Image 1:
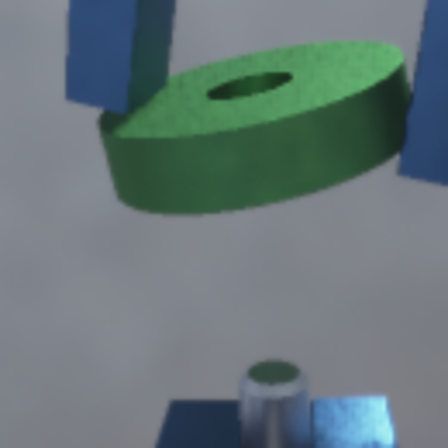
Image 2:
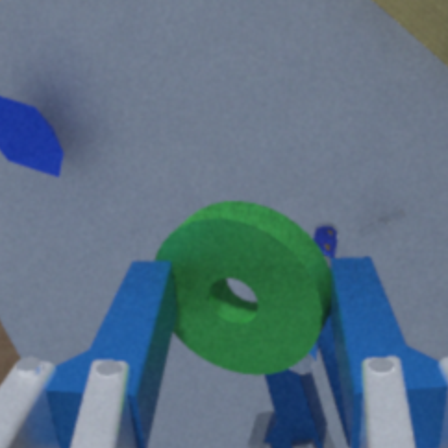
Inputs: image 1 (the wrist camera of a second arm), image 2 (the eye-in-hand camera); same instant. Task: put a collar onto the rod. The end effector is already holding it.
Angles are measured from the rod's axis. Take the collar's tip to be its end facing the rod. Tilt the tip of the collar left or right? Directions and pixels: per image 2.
Left
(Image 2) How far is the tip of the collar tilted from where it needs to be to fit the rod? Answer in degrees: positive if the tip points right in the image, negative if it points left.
+11°
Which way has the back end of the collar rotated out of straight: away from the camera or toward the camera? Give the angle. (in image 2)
Away from the camera, 3°
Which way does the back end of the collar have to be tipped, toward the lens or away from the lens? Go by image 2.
Toward the lens
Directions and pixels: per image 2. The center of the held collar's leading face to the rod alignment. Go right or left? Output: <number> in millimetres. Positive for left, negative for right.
-18.9
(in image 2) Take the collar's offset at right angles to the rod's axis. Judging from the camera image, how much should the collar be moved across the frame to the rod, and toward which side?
18.9 mm toward the right
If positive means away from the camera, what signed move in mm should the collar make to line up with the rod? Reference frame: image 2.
+32.1 mm
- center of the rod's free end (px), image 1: (273, 372)
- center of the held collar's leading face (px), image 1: (265, 157)
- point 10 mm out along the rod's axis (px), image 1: (270, 295)
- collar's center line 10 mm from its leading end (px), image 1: (250, 88)
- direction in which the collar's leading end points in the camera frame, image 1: [0.20, 0.95, 0.25]
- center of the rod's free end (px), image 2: (300, 365)
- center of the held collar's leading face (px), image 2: (249, 280)
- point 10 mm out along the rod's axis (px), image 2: (296, 386)
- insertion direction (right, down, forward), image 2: [0.15, -0.25, 0.96]
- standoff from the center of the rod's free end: 13.7 mm
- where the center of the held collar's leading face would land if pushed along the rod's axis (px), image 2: (259, 254)
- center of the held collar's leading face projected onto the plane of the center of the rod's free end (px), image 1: (268, 247)
